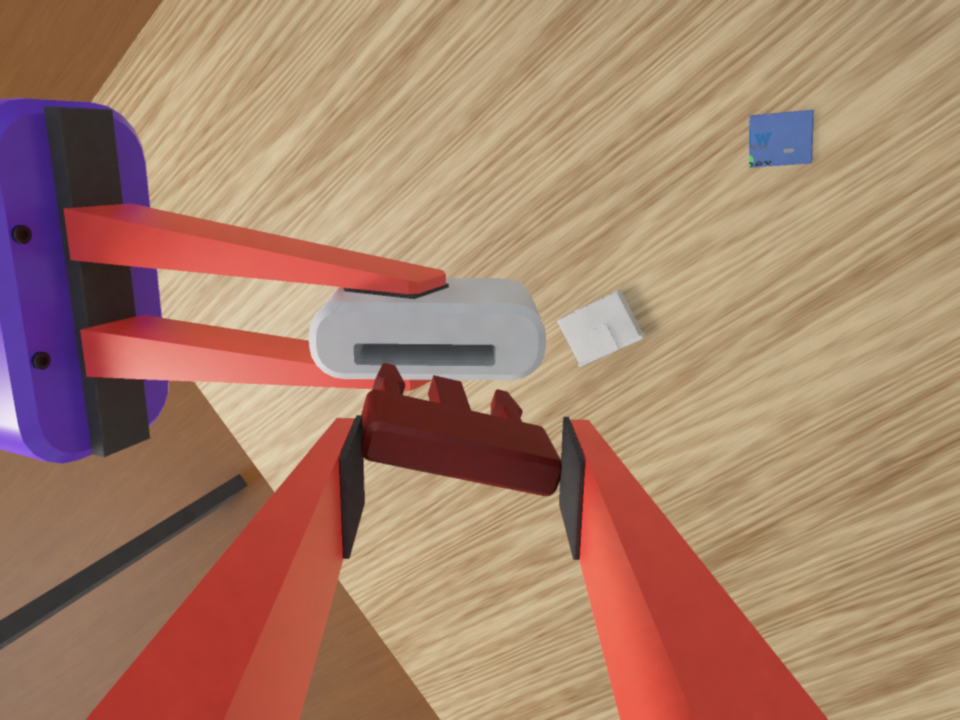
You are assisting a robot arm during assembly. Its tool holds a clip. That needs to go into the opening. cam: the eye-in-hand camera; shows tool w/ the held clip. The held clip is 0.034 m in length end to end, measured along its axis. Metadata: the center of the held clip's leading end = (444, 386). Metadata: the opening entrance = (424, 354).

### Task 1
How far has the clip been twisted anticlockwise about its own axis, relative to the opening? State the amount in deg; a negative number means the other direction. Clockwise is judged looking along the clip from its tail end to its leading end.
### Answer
-16

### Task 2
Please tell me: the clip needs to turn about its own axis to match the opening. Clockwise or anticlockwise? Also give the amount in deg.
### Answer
Anticlockwise, 16°

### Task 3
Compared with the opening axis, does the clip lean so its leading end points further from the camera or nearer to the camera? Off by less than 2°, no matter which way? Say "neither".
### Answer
Nearer

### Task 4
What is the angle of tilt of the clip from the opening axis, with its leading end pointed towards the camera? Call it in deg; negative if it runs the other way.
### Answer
3

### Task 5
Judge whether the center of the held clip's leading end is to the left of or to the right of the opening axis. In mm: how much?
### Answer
Right, 4.9 mm

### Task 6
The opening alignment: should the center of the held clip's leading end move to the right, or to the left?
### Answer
Left

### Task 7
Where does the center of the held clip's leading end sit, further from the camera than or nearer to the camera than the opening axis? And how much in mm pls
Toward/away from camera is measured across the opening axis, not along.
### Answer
Further, 3.0 mm

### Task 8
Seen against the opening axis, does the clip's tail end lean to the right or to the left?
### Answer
Right

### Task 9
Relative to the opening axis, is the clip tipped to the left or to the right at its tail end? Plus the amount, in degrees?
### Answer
Right, 8°

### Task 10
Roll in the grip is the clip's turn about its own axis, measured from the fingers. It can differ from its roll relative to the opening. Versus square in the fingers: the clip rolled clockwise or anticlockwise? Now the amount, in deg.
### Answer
Clockwise, 16°
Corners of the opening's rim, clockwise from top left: (353, 343), (496, 344), (495, 366), (354, 365)
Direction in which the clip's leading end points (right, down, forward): [-0.15, -0.35, 0.92]
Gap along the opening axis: 10.9 mm
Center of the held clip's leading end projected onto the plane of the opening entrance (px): (445, 371)
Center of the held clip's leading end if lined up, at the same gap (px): (422, 369)
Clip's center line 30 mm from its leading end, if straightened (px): (439, 441)
